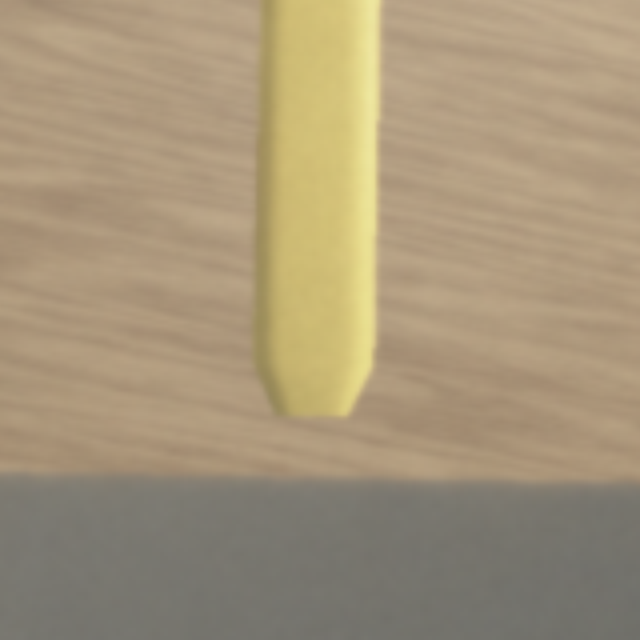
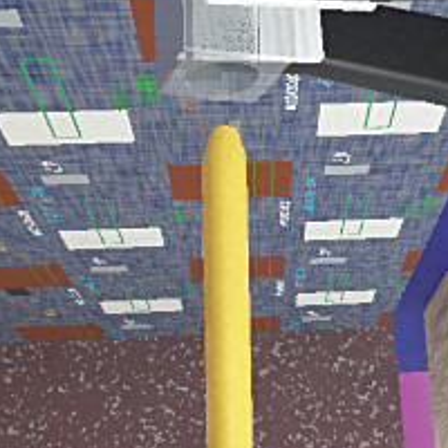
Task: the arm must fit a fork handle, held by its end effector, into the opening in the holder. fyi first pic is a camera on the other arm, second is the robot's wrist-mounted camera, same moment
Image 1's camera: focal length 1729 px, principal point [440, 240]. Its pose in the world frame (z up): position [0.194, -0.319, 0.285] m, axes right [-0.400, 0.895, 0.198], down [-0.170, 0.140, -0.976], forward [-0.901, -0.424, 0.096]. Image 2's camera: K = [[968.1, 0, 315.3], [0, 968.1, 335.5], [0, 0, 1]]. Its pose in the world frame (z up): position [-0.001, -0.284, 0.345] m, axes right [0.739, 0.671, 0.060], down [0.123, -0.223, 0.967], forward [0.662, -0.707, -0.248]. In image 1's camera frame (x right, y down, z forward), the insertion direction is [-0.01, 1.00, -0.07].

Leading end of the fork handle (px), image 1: [311, 415]
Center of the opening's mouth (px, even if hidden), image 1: [313, 513]
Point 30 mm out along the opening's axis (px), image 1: [321, 121]
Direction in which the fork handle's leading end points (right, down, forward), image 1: [-0.01, 1.00, -0.07]
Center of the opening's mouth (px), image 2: [222, 79]
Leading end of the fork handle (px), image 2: [223, 131]
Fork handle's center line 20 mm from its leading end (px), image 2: [225, 272]
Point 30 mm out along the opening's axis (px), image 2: [226, 291]
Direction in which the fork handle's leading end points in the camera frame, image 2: [-0.03, -1.00, 0.07]
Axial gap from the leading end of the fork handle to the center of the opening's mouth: 7.4 mm
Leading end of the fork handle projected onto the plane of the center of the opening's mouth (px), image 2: [222, 79]
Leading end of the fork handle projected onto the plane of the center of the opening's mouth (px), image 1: [309, 512]
